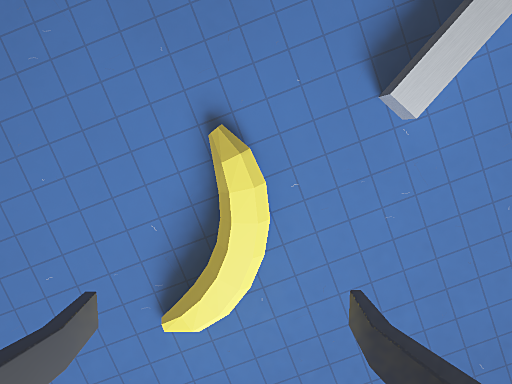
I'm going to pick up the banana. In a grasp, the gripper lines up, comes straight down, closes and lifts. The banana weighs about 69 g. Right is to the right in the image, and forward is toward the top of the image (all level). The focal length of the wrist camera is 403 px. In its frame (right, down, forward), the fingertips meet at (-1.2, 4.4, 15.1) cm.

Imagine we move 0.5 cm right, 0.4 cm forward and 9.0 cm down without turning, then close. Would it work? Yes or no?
No

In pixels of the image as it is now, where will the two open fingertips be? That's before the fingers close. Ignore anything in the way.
(162, 235) and (321, 235)

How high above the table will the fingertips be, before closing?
2.9 cm
